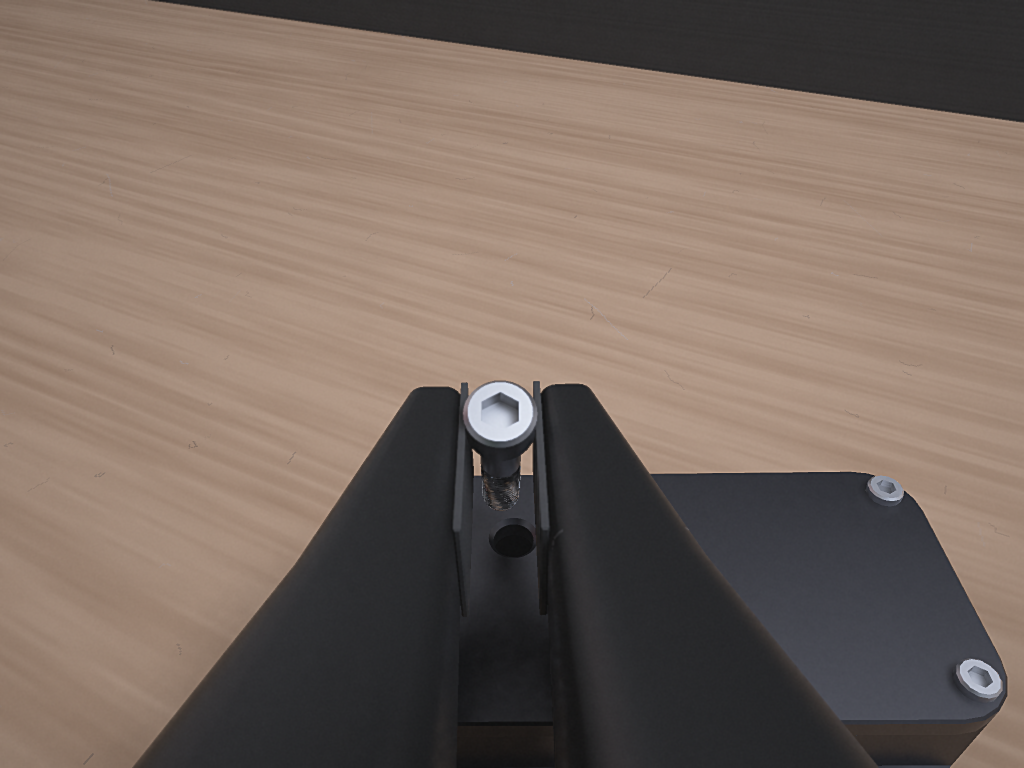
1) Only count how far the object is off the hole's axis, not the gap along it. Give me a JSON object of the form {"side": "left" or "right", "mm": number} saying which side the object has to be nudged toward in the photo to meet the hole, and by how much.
{"side": "right", "mm": 1.8}
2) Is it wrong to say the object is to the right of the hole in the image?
Yes
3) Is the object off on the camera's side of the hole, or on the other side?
the other side
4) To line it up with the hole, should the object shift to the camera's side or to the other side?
the camera's side
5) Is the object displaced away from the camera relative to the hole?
Yes
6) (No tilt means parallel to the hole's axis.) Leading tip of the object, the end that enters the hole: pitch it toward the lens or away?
Toward the lens
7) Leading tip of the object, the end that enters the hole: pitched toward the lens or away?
Away
